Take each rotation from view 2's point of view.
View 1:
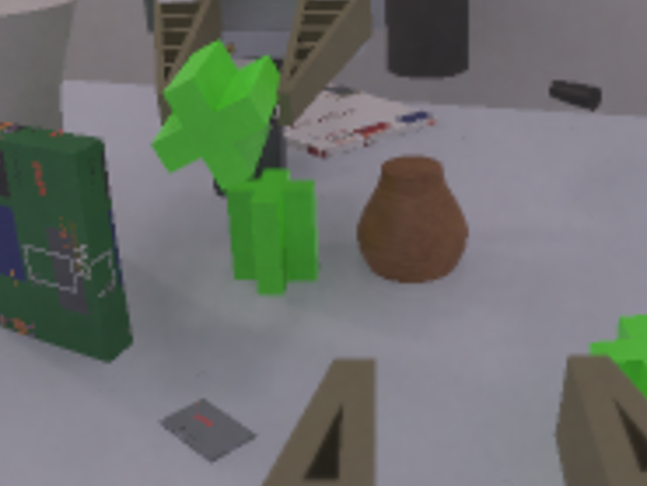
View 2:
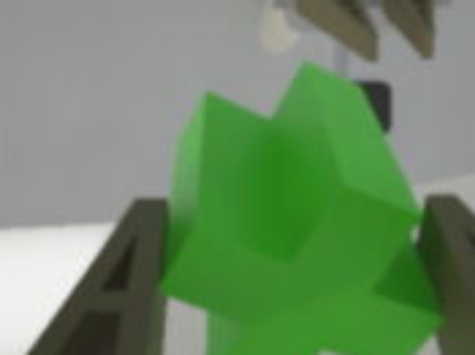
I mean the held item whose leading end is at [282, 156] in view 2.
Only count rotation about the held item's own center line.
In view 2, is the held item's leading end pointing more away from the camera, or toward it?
away
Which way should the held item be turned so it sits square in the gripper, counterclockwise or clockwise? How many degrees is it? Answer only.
26 degrees counterclockwise
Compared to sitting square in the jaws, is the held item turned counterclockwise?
no
